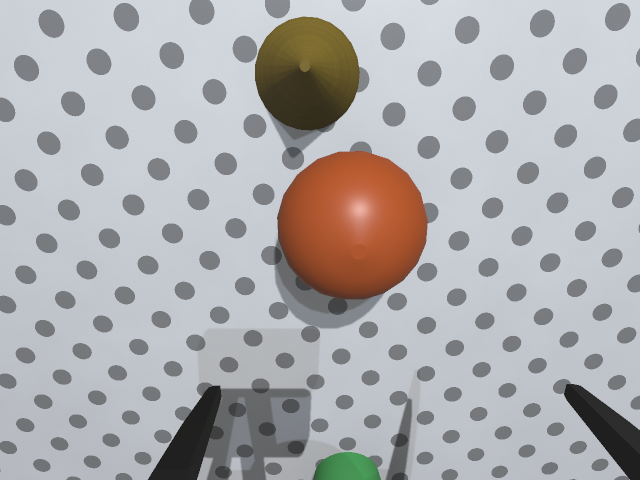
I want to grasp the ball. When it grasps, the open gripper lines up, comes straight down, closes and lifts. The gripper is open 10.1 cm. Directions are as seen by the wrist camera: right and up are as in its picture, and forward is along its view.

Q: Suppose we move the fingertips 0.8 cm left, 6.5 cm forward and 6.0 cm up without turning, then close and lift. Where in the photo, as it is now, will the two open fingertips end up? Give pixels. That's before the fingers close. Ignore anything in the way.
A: (240, 204) and (458, 204)

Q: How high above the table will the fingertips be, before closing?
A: 3.0 cm

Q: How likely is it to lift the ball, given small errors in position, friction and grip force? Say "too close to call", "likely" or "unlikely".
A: likely

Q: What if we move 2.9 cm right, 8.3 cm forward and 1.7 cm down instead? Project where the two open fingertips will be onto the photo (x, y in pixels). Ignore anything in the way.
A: (320, 360) and (519, 359)

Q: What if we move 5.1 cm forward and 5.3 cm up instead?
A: (251, 218) and (489, 218)

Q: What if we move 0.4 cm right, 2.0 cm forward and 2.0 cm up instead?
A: (246, 308) and (537, 307)

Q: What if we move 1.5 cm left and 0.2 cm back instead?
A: (166, 395) and (519, 393)

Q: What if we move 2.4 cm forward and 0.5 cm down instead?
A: (237, 379) and (521, 378)

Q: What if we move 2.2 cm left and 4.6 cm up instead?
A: (144, 233) and (489, 233)

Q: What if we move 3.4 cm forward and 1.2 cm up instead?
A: (243, 325) and (509, 324)
